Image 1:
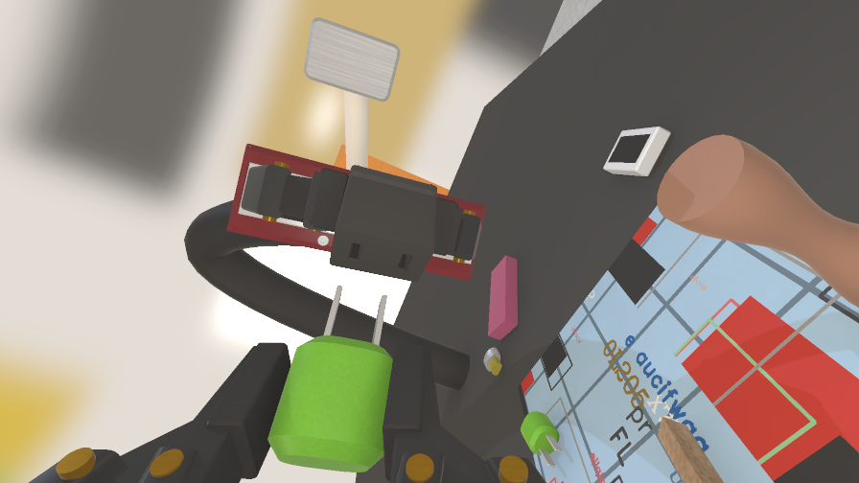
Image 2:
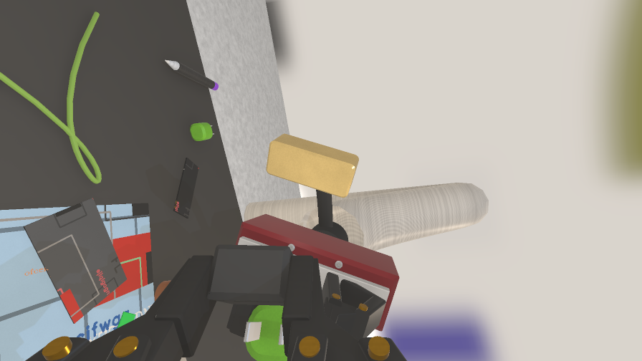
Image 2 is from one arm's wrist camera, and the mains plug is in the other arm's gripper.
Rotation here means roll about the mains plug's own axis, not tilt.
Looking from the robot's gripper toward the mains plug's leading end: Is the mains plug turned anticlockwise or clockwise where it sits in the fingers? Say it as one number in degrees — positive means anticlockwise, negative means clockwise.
-15
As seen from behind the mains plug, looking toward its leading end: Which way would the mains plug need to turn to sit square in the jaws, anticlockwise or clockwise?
Anticlockwise
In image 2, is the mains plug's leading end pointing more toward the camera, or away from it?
Toward
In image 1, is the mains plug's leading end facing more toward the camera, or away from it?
Away
